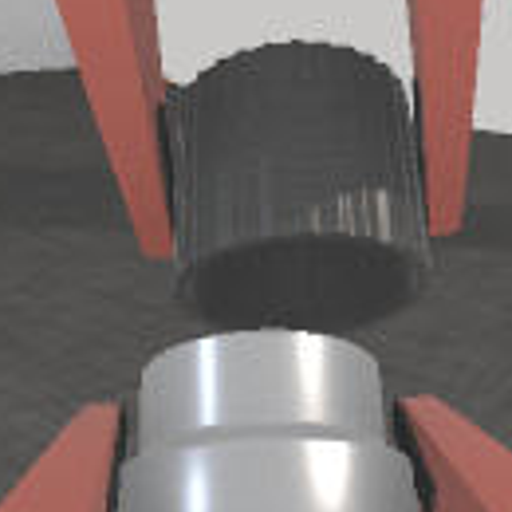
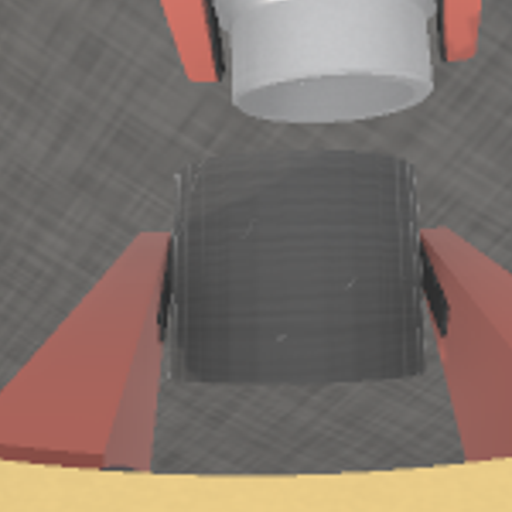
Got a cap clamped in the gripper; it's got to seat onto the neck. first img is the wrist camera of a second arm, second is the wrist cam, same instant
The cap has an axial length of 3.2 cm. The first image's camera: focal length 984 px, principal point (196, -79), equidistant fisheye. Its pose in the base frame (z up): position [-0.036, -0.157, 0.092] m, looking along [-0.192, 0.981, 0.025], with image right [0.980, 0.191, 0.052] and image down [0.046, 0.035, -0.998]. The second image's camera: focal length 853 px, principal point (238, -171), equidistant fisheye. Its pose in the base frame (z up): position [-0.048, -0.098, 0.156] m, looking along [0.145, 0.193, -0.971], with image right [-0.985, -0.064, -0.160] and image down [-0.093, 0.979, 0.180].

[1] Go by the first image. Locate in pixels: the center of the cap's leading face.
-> (302, 292)

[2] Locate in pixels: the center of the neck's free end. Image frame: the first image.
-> (259, 376)

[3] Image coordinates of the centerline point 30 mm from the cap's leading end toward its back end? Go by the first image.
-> (294, 123)

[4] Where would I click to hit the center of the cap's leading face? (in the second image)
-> (295, 176)

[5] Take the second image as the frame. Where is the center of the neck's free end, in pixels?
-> (333, 101)

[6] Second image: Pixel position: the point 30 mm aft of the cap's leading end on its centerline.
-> (297, 366)

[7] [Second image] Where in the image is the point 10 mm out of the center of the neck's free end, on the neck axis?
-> (336, 161)

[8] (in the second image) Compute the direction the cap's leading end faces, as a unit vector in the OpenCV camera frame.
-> [0.00, -0.82, 0.57]

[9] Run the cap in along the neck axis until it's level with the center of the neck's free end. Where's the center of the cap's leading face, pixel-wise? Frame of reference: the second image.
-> (292, 101)

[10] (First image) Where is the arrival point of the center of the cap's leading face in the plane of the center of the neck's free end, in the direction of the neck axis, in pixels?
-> (307, 370)

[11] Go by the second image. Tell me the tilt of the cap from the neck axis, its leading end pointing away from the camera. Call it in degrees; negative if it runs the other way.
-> 2.3

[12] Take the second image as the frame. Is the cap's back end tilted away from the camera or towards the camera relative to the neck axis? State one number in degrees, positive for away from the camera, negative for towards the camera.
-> -2.3

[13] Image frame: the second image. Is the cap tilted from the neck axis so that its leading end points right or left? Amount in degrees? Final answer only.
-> right, 1.2°

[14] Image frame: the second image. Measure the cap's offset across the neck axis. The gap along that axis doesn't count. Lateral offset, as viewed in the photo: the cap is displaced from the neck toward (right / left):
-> Left

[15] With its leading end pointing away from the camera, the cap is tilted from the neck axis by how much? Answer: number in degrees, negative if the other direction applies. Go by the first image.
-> 2.3

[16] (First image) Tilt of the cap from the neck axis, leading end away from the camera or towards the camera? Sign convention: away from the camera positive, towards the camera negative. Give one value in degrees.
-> 2.3
